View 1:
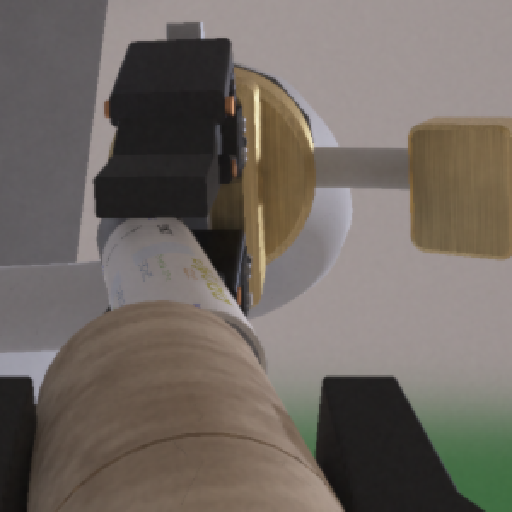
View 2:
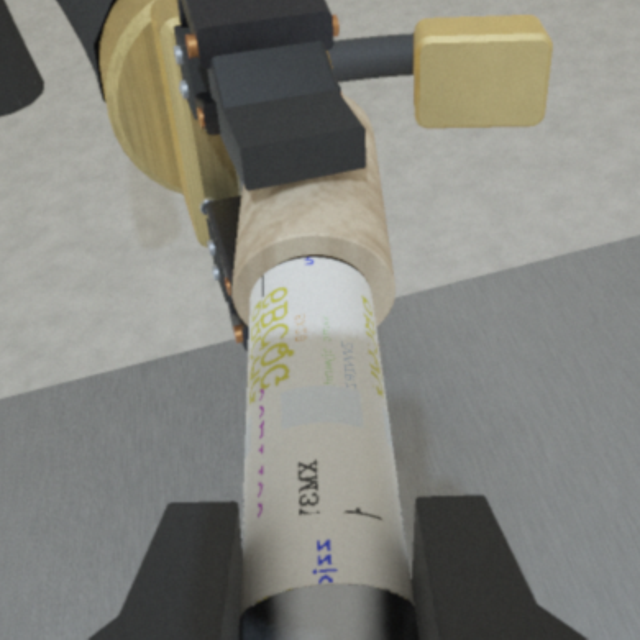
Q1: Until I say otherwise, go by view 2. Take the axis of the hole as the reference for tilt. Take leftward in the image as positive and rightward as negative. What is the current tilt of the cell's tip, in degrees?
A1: 2°
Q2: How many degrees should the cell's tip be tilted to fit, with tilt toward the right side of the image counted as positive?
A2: 2°
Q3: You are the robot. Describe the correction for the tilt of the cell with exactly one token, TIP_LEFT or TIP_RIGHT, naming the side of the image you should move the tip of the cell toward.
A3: TIP_RIGHT
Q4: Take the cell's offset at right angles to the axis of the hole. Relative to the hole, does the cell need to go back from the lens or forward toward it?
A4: Back from the lens, 7.8 mm.
